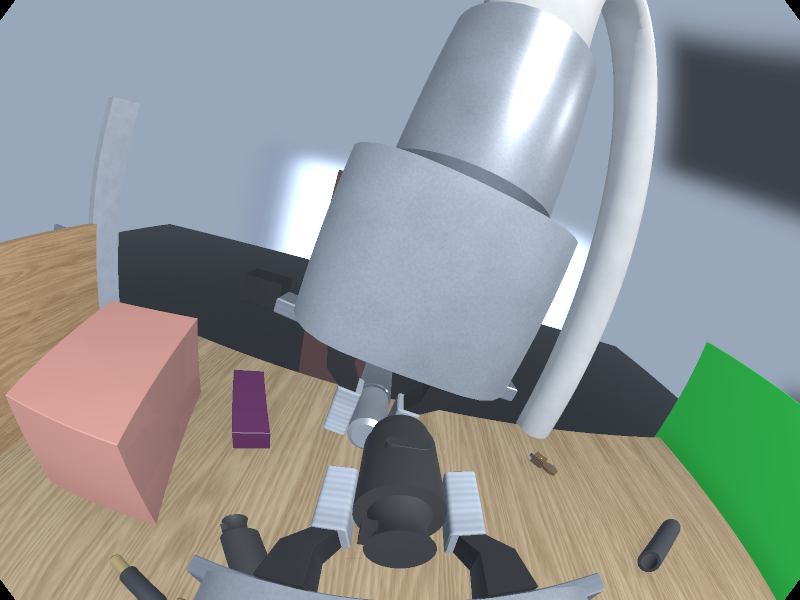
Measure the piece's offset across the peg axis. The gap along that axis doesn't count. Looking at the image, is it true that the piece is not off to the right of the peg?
No
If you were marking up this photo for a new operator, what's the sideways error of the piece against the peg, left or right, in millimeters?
Right, 13.3 mm
